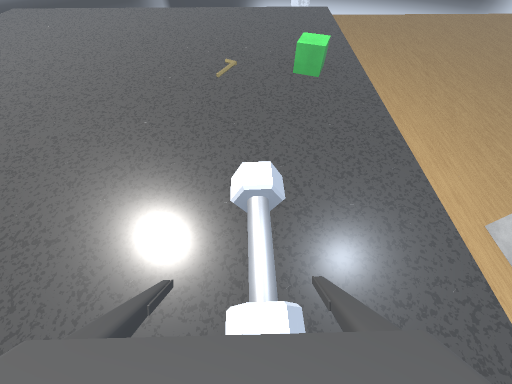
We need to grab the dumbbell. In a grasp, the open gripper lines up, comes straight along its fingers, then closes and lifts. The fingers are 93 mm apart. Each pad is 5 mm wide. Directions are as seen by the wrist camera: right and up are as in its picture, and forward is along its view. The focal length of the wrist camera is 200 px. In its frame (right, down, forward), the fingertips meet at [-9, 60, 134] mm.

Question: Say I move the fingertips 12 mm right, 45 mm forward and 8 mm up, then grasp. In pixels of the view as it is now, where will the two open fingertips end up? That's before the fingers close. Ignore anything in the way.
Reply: [207, 251] and [311, 248]

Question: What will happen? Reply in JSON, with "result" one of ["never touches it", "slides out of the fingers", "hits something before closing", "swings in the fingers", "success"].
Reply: {"result": "slides out of the fingers"}

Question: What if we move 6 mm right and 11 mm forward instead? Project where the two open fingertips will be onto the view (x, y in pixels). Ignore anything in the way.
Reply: [188, 276] and [316, 273]

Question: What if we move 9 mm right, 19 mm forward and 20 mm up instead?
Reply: [195, 246] and [317, 243]

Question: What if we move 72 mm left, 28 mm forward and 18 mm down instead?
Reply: [98, 289] and [213, 287]

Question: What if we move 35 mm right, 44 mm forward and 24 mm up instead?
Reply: [232, 234] and [337, 231]
